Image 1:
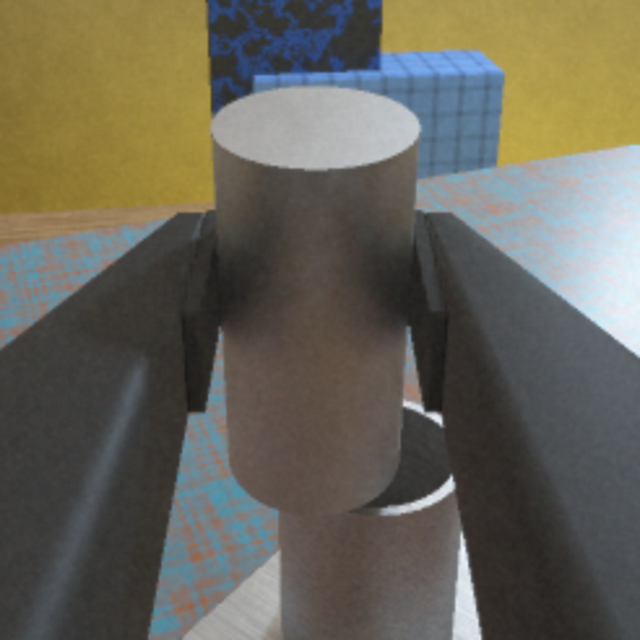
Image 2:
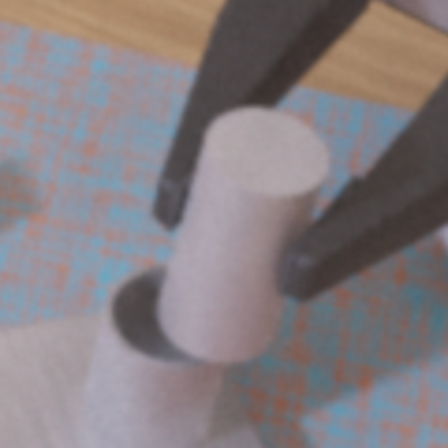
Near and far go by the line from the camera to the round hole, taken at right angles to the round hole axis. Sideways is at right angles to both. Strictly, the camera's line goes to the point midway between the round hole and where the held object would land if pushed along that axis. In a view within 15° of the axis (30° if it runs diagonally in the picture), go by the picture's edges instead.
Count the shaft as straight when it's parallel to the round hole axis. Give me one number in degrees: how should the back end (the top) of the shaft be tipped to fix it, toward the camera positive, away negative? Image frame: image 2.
+4.4°
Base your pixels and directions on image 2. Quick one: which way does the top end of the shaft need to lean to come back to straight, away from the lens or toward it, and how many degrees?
Toward the lens, 4.4°
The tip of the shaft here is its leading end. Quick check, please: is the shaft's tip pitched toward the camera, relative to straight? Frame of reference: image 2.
Yes
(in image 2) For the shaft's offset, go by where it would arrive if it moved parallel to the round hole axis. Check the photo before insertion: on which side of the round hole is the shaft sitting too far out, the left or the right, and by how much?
The right, 11.0 mm
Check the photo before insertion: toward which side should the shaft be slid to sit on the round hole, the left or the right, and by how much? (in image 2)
The left, 11.0 mm
